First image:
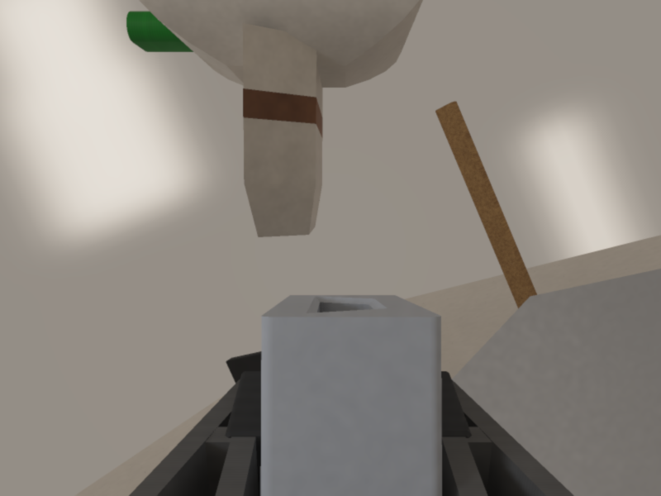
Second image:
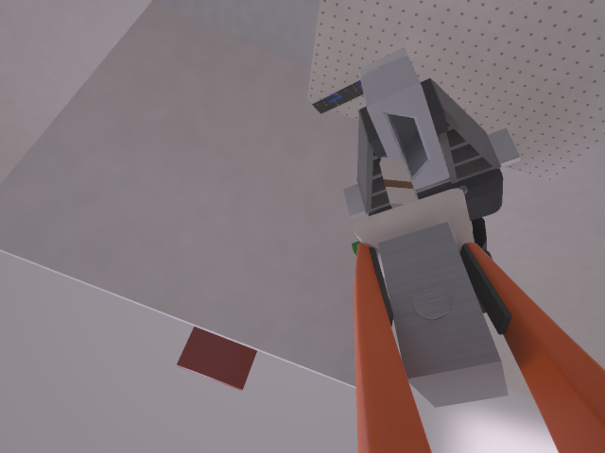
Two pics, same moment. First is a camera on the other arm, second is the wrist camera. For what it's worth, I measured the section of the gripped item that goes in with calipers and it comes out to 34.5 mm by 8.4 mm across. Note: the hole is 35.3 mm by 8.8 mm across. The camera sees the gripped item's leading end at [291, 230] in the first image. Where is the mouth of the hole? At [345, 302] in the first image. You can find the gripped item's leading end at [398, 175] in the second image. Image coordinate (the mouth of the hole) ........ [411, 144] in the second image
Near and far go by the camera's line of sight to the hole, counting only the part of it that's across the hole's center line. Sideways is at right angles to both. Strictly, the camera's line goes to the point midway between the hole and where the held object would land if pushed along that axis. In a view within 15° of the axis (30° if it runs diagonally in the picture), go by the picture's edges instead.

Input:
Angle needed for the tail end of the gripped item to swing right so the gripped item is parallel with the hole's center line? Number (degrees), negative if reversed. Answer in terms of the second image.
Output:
-1
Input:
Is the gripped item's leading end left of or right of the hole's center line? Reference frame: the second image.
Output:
Left
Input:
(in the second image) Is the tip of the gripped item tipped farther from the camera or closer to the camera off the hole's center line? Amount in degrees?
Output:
Closer, 8 deg
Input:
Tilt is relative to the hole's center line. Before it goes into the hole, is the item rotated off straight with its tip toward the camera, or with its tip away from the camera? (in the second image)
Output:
It's rotated with its tip toward the camera.
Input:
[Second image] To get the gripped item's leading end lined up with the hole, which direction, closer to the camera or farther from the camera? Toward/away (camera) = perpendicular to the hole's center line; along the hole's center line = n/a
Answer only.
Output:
Closer
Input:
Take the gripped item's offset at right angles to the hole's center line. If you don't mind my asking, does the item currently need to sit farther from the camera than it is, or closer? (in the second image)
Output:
closer
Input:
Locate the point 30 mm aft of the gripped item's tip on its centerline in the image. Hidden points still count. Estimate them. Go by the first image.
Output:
[291, 26]
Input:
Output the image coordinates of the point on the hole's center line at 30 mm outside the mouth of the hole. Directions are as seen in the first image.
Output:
[345, 113]
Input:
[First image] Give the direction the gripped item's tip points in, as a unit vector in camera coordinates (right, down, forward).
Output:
[-0.01, 0.99, 0.10]
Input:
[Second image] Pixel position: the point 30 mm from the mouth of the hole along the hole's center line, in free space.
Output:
[427, 193]
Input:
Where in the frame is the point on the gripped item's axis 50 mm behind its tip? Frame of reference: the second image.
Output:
[431, 285]
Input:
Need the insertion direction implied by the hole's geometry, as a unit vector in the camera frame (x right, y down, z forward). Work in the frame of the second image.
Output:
[0.00, -0.72, 0.69]
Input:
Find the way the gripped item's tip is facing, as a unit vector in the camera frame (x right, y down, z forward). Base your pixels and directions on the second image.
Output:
[-0.07, -0.80, 0.60]
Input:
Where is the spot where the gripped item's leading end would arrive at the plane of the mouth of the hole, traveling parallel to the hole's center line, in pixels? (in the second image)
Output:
[393, 158]
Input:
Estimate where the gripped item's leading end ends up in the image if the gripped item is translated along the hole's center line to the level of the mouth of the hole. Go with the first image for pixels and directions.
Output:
[291, 304]
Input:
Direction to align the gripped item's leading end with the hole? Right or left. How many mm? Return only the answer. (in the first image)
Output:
Right, 8.4 mm
